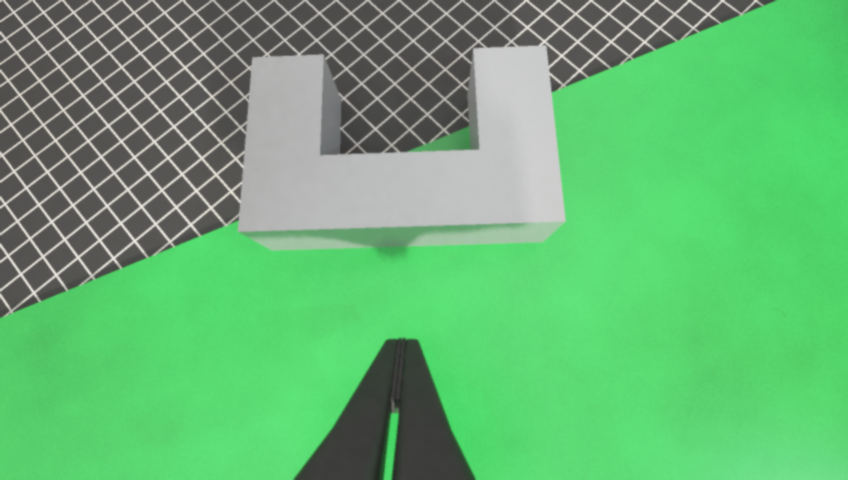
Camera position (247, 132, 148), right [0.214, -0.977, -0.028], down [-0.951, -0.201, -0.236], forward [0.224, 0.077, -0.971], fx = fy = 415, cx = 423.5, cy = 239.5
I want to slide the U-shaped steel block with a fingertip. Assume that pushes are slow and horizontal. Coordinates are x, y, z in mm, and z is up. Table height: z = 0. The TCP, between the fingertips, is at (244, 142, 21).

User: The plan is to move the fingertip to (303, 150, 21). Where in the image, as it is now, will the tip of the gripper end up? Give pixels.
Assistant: (419, 159)

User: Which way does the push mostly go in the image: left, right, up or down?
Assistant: up

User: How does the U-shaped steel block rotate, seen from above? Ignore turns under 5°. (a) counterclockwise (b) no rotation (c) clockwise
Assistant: a

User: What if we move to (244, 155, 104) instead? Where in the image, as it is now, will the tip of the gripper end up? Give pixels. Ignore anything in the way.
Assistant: (222, 320)

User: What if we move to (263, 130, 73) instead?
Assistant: (464, 255)
